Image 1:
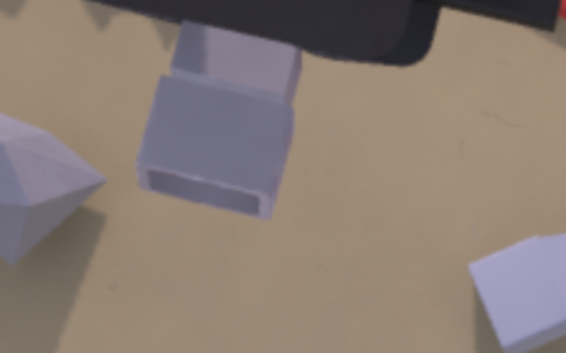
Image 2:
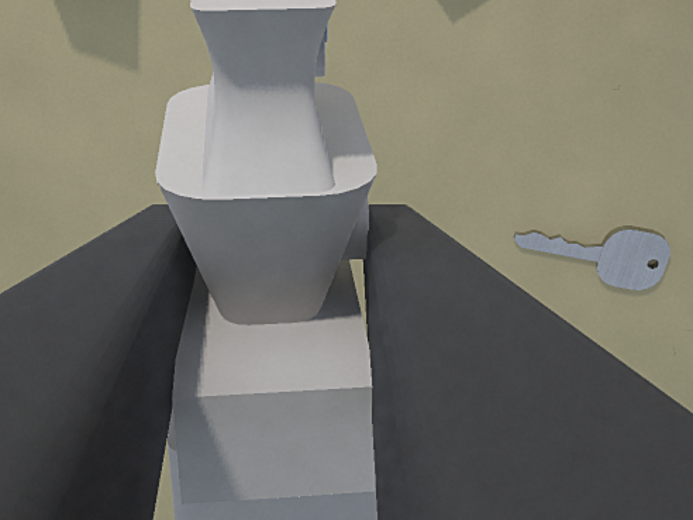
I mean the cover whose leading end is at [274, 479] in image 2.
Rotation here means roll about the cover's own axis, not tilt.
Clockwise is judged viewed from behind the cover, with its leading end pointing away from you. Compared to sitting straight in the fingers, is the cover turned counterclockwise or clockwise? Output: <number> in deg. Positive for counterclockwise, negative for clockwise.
5
